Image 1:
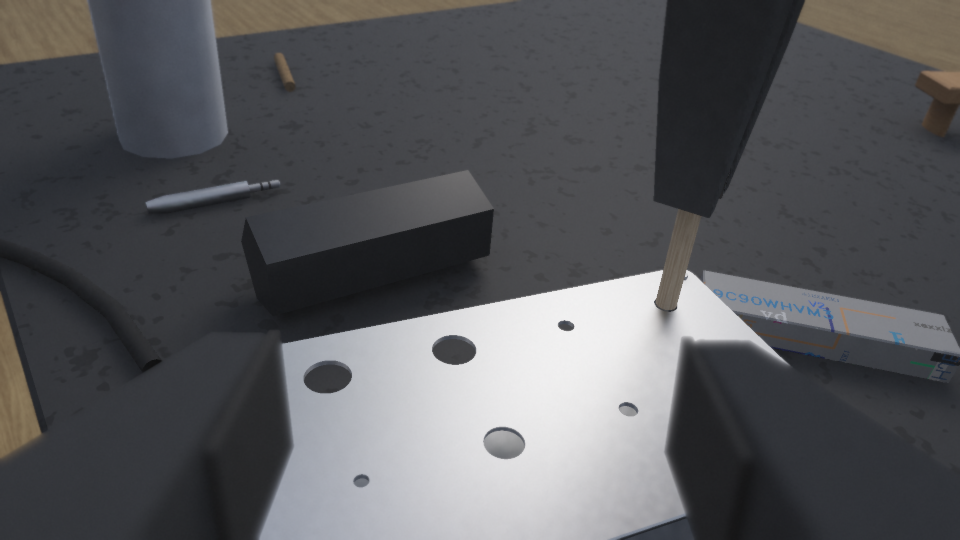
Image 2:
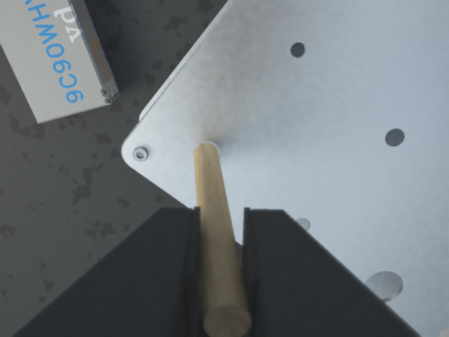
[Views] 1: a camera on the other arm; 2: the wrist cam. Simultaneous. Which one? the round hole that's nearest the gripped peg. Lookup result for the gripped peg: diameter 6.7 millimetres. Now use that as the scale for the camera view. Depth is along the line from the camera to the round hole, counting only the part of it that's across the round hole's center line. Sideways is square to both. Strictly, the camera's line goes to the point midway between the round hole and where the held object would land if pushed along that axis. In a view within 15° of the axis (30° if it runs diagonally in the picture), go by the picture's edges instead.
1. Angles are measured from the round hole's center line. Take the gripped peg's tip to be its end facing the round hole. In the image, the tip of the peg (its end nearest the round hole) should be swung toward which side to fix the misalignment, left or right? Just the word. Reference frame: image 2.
right
